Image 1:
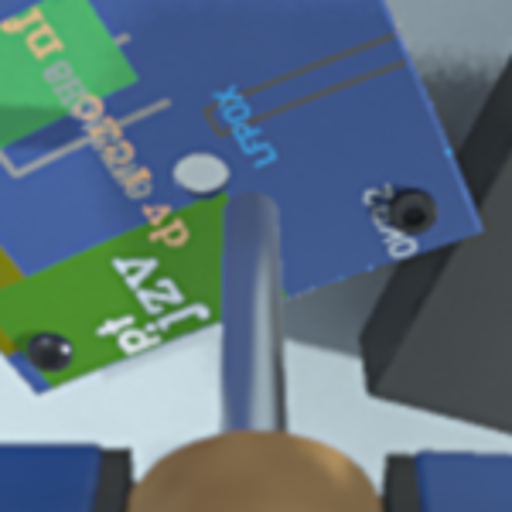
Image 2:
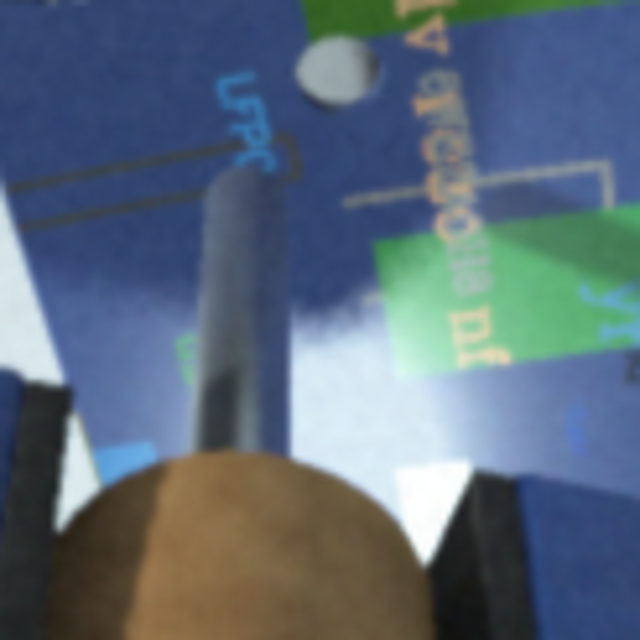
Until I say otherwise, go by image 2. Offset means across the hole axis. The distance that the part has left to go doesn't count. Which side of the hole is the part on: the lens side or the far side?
the far side

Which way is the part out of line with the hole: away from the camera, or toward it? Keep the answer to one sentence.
It is out of line away from the camera.

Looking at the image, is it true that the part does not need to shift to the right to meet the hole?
No

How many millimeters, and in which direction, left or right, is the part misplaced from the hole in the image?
5.3 mm, left
